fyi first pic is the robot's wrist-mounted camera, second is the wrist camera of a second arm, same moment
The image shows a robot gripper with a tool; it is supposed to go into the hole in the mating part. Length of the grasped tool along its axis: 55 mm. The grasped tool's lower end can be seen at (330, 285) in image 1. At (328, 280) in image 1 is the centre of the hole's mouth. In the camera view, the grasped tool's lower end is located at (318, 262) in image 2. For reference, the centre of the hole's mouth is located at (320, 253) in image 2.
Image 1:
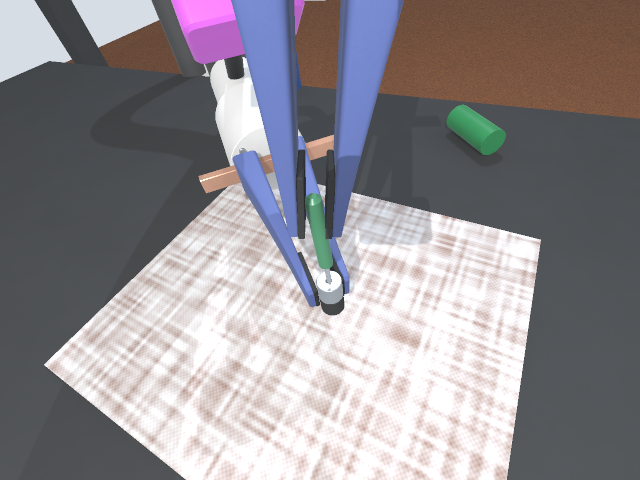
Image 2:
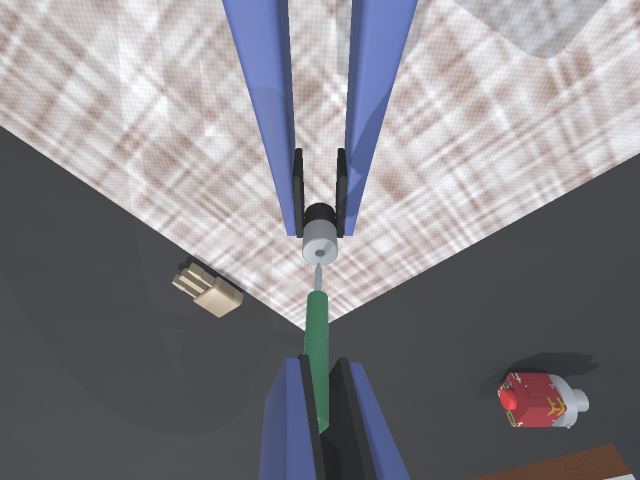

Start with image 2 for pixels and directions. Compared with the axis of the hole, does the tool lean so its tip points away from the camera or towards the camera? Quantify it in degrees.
1° away

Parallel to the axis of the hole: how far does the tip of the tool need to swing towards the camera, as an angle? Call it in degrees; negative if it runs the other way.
+1

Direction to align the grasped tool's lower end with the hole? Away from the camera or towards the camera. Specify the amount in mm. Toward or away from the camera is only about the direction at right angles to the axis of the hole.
3.3 mm towards

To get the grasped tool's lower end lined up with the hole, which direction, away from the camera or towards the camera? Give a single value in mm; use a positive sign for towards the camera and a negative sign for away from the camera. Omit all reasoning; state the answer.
+3.3

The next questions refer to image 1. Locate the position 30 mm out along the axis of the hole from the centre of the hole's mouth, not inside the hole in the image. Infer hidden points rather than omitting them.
(321, 239)

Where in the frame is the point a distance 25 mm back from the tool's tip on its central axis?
(323, 251)

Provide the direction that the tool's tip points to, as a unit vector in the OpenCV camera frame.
[0.14, 0.67, 0.73]

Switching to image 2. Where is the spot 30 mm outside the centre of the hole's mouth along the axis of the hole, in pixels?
(320, 324)

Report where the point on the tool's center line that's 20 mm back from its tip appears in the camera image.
(317, 306)

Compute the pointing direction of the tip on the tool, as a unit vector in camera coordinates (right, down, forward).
[0.02, -0.60, 0.80]

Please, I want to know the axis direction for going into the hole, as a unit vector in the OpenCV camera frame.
[0.00, -0.62, 0.79]

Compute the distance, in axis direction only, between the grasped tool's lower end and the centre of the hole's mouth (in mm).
1.1

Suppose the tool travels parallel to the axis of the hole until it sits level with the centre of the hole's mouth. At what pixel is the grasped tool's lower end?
(318, 260)

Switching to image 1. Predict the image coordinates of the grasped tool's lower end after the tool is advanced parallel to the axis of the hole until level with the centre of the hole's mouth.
(330, 286)
